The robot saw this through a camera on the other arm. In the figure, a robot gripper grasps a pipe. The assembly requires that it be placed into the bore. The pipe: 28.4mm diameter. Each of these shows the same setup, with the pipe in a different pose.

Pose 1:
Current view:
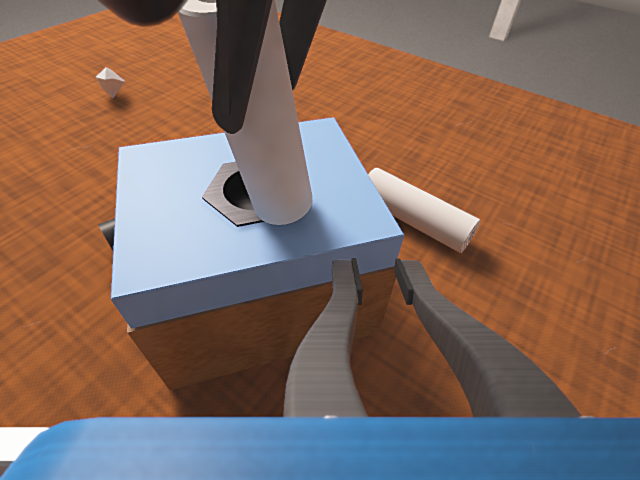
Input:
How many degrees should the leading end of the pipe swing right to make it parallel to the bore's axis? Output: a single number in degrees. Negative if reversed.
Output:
-9
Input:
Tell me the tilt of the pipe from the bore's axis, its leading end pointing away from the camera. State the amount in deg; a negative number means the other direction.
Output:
4

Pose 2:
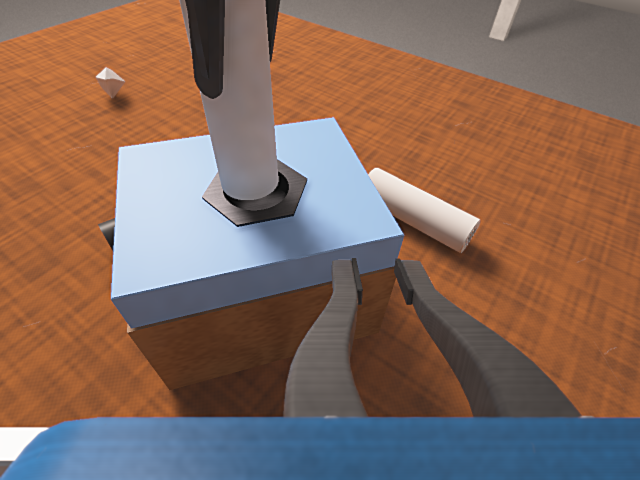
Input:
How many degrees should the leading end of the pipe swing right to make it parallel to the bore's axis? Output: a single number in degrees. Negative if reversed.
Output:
-1
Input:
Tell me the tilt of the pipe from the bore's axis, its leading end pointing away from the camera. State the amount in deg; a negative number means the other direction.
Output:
1

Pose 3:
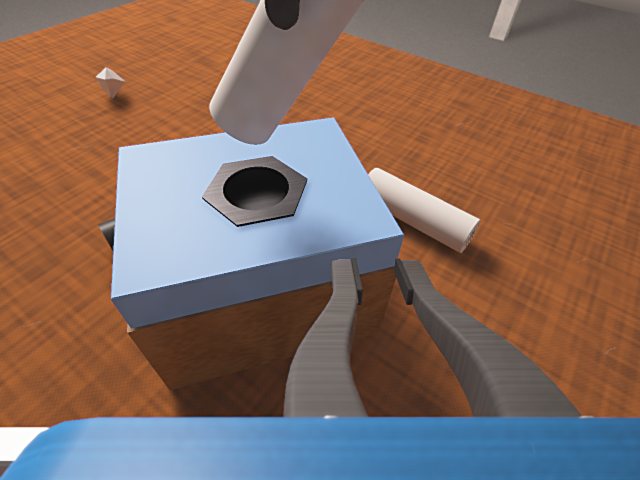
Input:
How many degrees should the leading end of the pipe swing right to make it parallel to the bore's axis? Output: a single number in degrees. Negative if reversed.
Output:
31
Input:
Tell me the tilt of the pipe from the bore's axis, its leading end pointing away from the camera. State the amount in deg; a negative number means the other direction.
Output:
10

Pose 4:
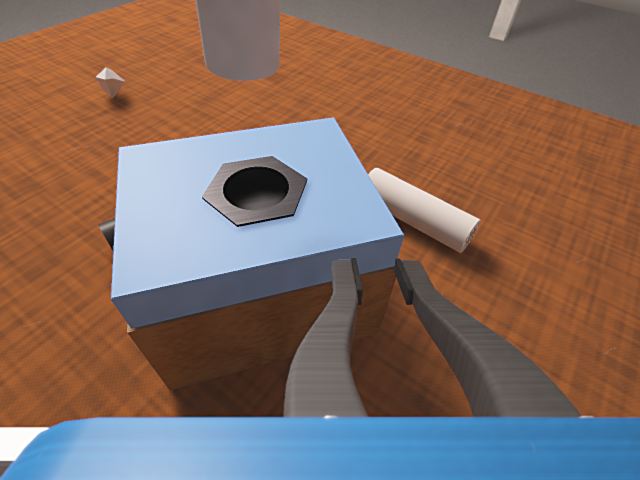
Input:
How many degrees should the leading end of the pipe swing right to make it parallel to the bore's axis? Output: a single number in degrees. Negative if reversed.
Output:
3
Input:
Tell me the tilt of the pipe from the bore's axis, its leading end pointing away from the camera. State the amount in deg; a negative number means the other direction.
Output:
2
